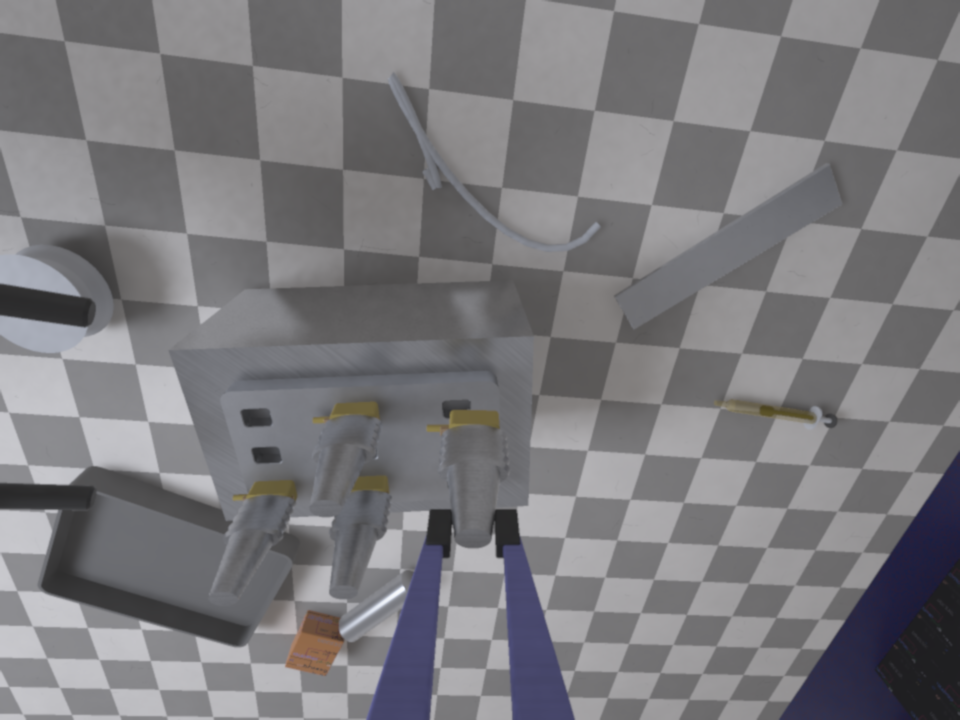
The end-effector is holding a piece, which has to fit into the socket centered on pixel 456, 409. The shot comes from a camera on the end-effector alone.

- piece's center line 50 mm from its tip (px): (473, 492)
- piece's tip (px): (474, 412)
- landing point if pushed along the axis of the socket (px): (473, 392)
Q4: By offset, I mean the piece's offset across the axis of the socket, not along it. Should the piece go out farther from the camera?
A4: Yes
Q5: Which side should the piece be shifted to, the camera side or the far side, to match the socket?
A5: The far side, 9.2 mm.
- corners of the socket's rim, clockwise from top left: (442, 401), (470, 400), (471, 417), (443, 418)
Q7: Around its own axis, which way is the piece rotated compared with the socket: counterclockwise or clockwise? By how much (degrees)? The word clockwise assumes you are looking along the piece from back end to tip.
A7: clockwise, 2°
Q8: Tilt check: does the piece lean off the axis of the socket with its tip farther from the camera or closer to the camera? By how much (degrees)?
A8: 0°
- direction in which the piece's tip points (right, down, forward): [0.00, -0.44, 0.90]
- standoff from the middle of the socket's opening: 17.9 mm
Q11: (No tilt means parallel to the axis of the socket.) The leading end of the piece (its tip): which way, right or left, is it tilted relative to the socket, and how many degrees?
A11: Right, 3°
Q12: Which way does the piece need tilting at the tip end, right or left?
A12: Left
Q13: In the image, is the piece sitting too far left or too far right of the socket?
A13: Right
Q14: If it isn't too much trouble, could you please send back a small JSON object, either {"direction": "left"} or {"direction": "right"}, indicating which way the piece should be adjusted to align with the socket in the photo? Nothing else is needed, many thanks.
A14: {"direction": "left"}
